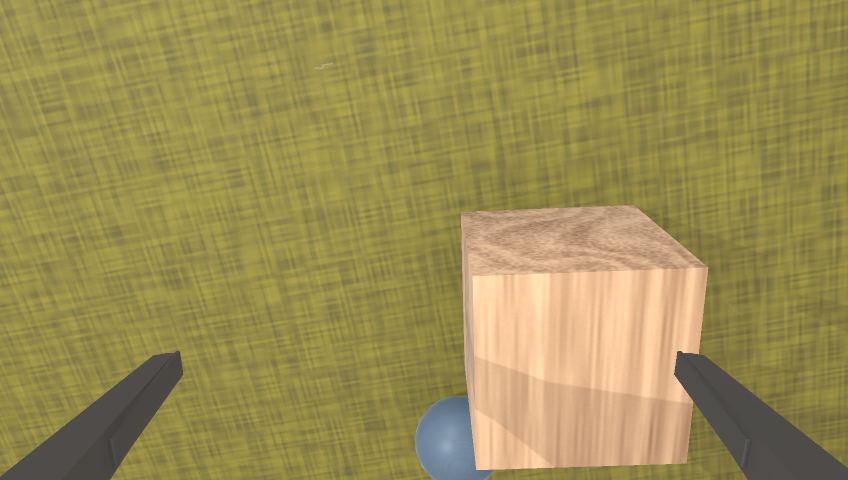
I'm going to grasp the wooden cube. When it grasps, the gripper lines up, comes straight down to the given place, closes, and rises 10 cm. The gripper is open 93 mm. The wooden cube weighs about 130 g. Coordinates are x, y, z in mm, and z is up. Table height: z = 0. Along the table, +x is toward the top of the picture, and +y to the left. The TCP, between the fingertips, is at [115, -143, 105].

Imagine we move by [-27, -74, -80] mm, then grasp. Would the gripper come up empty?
Yes.

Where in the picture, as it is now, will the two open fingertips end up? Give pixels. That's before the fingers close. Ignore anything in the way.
[513, 312] and [800, 312]

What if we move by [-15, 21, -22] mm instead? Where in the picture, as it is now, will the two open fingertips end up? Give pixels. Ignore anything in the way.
[134, 369] and [536, 369]

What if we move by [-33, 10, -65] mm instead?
[244, 350] and [548, 350]

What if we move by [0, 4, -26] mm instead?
[208, 303] and [614, 303]
